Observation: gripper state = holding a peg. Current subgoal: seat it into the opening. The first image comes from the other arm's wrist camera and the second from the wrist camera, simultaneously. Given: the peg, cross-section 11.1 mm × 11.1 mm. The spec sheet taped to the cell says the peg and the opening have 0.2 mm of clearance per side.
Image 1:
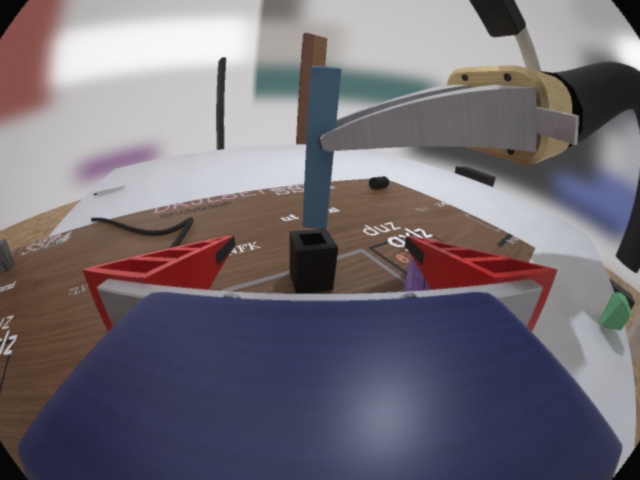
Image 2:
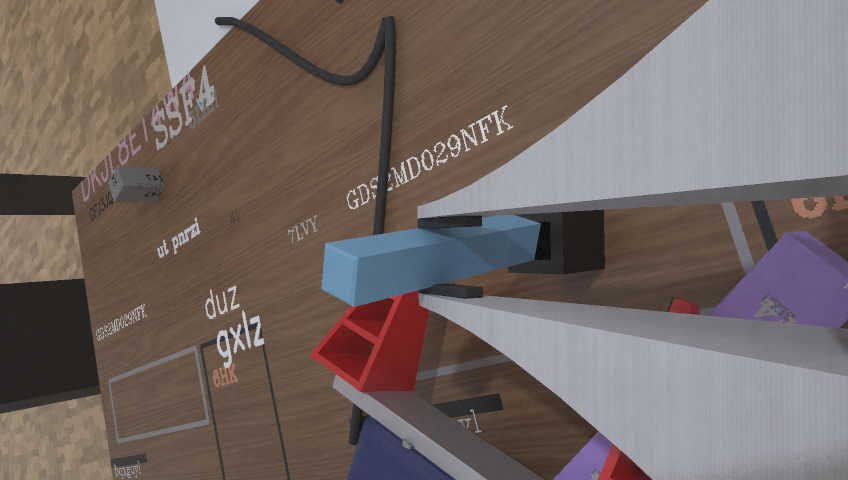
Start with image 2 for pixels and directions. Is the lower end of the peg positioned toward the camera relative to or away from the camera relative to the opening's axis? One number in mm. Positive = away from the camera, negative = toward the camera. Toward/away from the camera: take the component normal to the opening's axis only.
-1.2
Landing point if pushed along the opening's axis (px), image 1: [314, 237]
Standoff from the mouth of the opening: 7.7 mm
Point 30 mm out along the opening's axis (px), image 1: [316, 178]
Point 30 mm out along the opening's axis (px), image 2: [473, 244]
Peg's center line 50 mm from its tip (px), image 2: [402, 261]
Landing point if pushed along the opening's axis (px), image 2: [537, 235]
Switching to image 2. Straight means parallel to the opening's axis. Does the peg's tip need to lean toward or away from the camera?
It needs to lean away from the camera.
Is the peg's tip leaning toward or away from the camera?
It's leaning toward the camera.
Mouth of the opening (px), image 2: [534, 241]
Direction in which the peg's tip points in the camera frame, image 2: [0.69, -0.12, 0.71]
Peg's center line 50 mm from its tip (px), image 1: [322, 115]
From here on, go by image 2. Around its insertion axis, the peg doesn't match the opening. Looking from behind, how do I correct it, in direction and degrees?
Counter-clockwise by 17°
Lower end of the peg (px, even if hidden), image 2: [522, 236]
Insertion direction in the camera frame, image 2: [0.68, -0.03, 0.73]
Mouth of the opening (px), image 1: [312, 238]
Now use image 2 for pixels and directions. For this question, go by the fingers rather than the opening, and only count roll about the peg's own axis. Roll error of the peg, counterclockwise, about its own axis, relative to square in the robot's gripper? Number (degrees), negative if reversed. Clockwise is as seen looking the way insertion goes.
-17
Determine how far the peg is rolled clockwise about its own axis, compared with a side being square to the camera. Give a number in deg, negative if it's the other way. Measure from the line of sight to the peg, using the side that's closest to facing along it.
26
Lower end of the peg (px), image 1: [314, 223]
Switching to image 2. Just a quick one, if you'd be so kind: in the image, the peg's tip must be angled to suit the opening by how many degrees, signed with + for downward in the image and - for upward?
+5°
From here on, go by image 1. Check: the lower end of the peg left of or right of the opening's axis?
Right
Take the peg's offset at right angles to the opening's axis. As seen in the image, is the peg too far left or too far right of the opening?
Too far right
